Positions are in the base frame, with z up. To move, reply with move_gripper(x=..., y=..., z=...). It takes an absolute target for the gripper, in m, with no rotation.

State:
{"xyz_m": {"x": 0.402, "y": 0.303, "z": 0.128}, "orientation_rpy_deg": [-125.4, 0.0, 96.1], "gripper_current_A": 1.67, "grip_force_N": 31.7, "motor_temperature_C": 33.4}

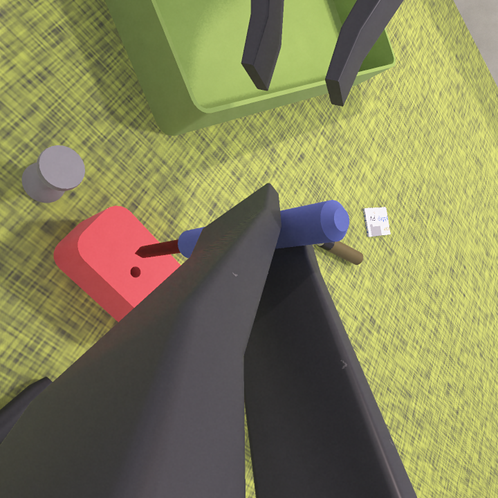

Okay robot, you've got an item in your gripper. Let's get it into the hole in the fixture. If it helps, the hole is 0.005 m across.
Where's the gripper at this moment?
{"x": 0.402, "y": 0.303, "z": 0.128}
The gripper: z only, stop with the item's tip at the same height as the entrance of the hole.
move_gripper(x=0.402, y=0.303, z=0.104)
